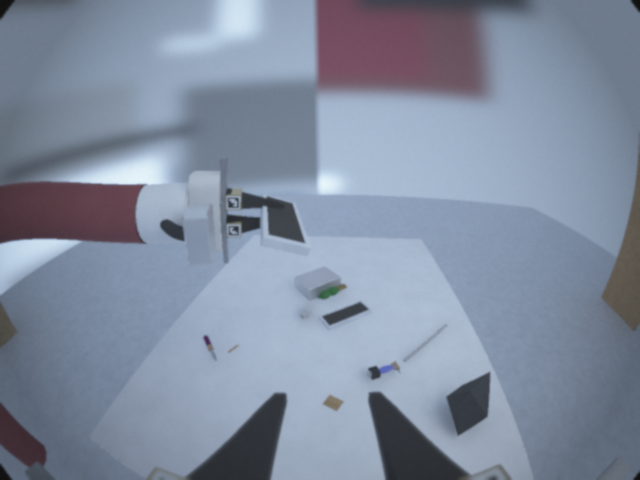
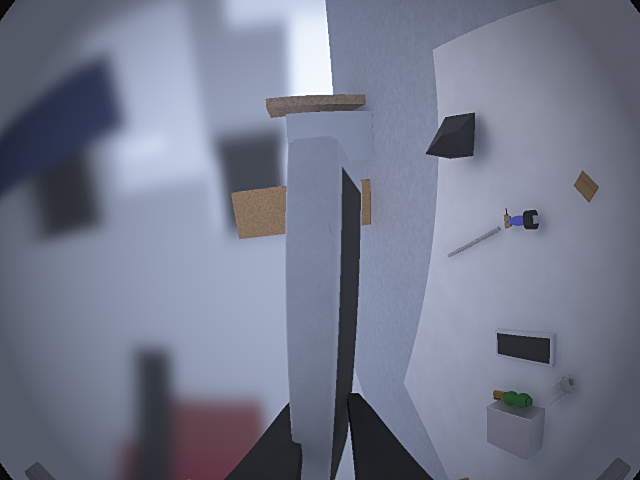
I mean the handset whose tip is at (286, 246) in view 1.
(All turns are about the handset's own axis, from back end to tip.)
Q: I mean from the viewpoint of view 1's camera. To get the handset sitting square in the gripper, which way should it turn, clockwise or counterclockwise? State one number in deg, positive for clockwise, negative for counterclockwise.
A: -14

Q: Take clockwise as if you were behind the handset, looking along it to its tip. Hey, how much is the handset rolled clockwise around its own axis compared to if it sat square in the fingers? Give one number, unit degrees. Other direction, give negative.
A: -14

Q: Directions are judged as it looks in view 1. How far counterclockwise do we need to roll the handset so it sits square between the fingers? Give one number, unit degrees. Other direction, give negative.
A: 14
